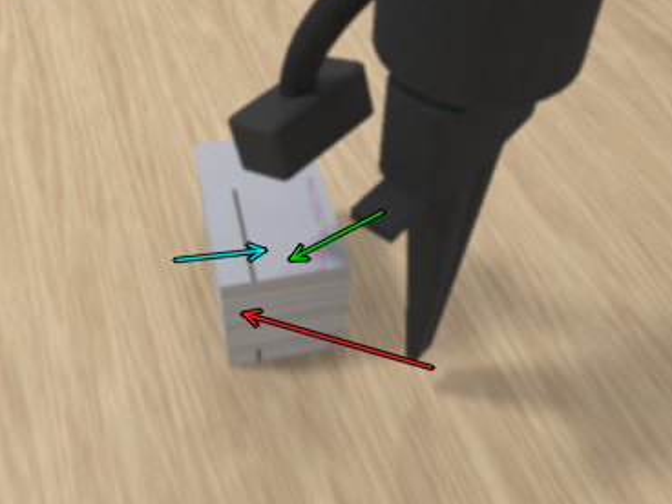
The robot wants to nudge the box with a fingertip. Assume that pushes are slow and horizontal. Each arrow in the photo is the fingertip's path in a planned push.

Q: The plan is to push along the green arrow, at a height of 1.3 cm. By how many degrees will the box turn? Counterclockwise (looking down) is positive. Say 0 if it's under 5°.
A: 0

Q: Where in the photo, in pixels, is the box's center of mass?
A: [268, 245]

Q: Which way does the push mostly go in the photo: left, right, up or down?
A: left

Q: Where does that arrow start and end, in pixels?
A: From [382, 212] to [291, 259]
